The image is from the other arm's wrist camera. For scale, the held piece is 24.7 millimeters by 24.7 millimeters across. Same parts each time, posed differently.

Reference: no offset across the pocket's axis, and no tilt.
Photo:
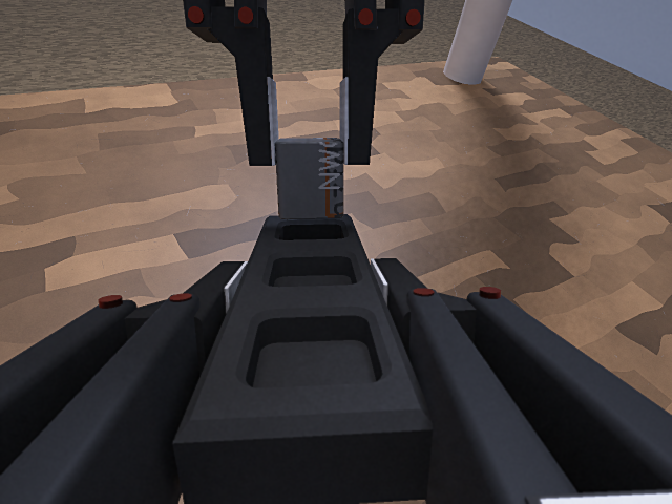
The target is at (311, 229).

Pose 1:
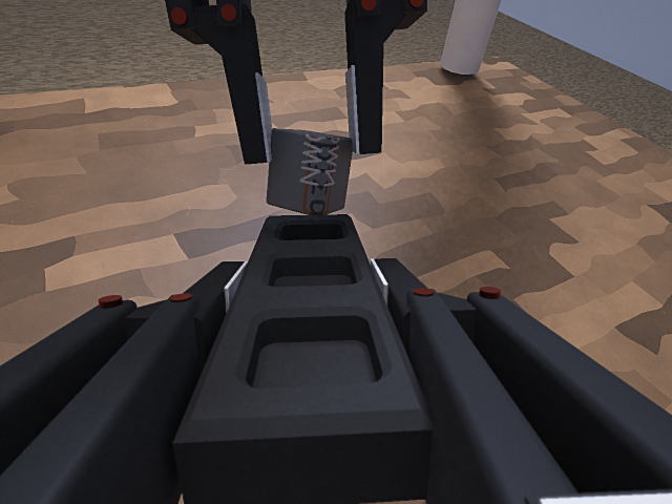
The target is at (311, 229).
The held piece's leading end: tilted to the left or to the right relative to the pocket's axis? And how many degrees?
8 deg left
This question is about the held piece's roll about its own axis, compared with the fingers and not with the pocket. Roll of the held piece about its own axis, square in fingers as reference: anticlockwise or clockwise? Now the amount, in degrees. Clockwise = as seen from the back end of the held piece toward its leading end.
30 deg clockwise
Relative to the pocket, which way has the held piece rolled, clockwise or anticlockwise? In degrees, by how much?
30 deg clockwise
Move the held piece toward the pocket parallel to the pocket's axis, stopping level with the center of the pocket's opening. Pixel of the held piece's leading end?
(307, 229)

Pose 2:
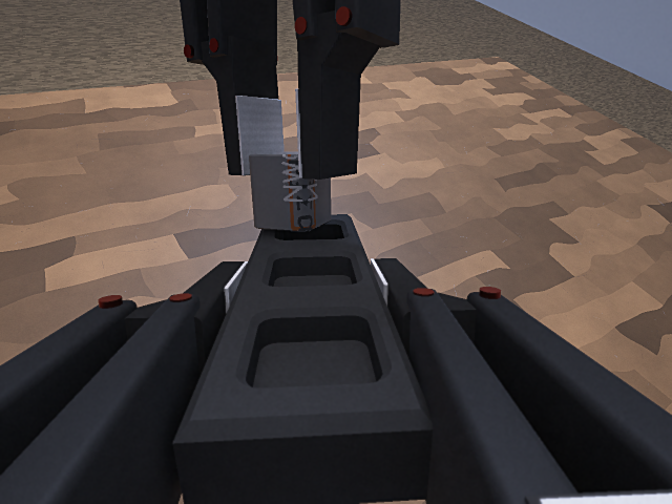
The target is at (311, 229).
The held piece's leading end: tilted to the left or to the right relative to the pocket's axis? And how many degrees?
1 deg right
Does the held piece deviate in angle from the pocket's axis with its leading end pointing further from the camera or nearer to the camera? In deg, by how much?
3 deg nearer
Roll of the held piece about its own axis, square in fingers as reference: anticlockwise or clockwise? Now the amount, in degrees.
12 deg anticlockwise
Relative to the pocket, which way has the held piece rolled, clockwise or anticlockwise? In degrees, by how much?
26 deg clockwise
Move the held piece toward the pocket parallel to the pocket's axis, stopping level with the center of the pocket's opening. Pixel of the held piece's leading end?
(294, 229)

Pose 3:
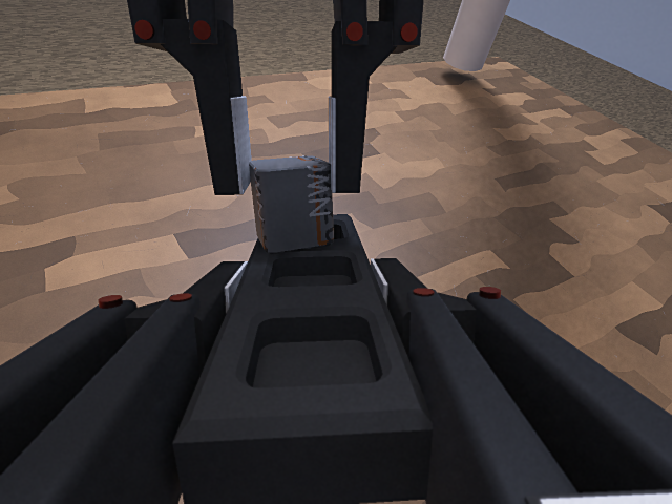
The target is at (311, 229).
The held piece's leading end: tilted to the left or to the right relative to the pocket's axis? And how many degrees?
2 deg right
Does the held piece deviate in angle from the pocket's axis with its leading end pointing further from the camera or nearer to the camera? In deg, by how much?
2 deg further
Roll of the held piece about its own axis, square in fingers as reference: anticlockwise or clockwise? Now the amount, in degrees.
16 deg anticlockwise
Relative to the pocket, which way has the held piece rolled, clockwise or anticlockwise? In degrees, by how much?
16 deg anticlockwise
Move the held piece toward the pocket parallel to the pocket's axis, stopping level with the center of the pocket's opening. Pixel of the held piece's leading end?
(294, 240)

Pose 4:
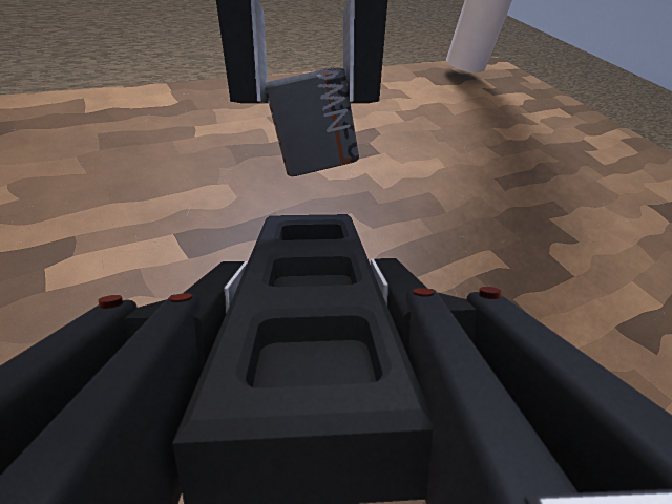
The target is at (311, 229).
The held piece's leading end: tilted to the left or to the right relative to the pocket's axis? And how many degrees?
11 deg right
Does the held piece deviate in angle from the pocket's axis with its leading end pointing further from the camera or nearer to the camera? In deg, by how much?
8 deg further
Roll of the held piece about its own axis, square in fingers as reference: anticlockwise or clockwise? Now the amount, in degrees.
6 deg anticlockwise
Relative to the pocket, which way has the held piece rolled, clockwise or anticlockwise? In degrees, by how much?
5 deg anticlockwise
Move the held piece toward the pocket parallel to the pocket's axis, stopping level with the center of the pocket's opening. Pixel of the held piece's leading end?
(321, 238)

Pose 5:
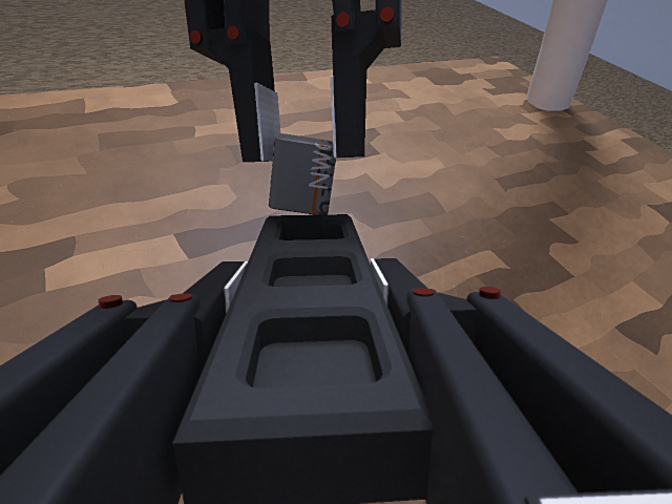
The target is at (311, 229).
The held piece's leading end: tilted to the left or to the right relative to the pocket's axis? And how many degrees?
9 deg left
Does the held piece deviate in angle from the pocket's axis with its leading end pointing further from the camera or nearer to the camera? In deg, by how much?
1 deg further
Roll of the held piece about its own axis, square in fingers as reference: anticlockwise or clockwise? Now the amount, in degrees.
12 deg anticlockwise
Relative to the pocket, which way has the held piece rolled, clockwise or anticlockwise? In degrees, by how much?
2 deg clockwise
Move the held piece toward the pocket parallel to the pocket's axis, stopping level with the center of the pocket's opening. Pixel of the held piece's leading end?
(300, 220)

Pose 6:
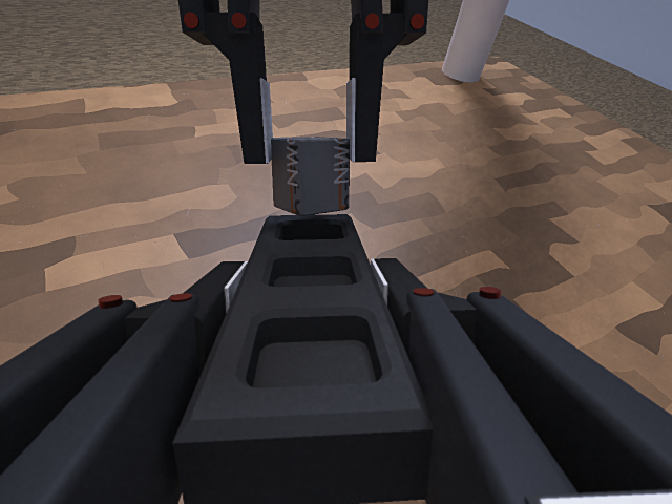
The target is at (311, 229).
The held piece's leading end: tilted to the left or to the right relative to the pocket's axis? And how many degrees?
1 deg left
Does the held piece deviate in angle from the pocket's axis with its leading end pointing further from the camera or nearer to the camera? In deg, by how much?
1 deg nearer
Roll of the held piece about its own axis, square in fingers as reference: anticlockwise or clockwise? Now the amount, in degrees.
32 deg anticlockwise
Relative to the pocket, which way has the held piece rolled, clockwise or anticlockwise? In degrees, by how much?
32 deg anticlockwise
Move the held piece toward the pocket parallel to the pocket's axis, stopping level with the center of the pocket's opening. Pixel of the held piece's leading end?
(311, 224)

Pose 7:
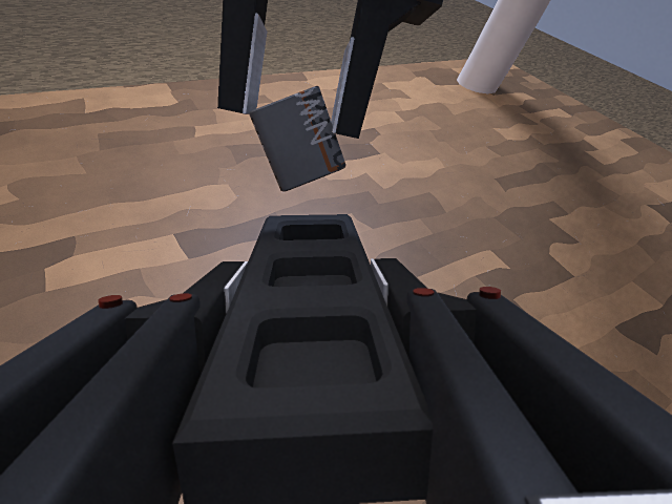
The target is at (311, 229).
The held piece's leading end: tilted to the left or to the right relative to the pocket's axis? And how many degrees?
20 deg right
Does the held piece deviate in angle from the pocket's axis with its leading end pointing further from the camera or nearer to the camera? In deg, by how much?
1 deg further
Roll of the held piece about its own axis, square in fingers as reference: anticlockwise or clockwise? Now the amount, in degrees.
6 deg anticlockwise
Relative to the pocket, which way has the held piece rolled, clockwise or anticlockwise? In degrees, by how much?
6 deg anticlockwise
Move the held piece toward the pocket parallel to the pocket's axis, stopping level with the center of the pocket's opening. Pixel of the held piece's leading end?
(312, 233)
